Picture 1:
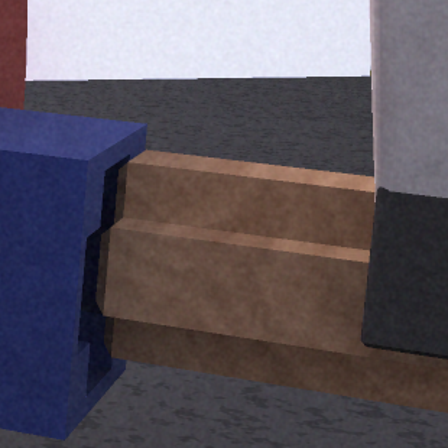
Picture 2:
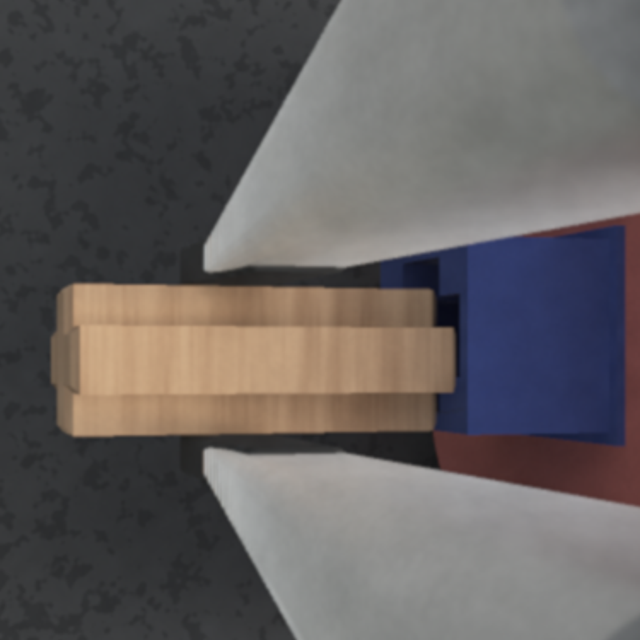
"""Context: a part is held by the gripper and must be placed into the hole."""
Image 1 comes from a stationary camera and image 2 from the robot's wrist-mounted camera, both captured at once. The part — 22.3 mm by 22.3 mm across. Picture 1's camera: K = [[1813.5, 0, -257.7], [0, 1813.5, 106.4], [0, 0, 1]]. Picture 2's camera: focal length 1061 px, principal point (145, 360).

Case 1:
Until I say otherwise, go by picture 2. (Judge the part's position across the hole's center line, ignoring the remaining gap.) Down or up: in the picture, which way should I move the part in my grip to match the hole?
up

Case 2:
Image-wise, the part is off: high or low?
Low

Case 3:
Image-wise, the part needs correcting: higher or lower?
Higher

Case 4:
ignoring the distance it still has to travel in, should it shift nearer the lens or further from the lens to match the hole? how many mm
further from the lens, 1.9 mm
